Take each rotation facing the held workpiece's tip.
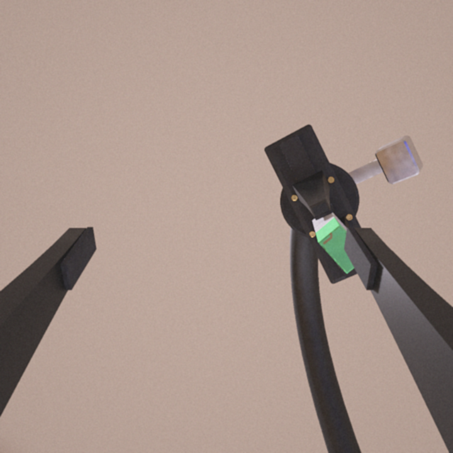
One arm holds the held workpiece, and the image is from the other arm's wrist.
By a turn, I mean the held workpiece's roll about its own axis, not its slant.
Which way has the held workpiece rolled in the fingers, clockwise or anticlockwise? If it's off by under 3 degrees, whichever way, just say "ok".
Anticlockwise
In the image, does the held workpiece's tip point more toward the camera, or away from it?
Toward
